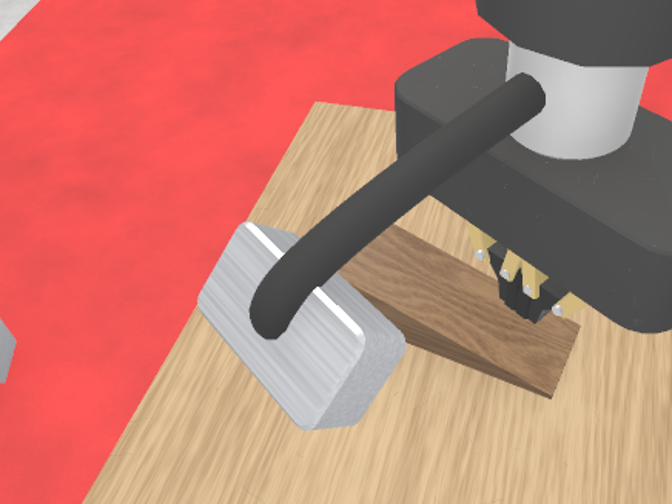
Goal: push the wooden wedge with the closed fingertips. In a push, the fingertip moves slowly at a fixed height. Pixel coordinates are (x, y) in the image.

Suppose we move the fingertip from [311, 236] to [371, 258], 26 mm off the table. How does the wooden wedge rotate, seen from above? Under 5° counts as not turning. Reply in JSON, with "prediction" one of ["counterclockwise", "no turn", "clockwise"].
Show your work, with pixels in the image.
In the image, it goes mostly right.
The center of mass is at [425, 296]. Projected to the push's height, it's at [425, 277].
The push's line passes through the center of mass.
Pushing right, through the center of mass, slides it with almost no turn.
Answer: {"prediction": "no turn"}
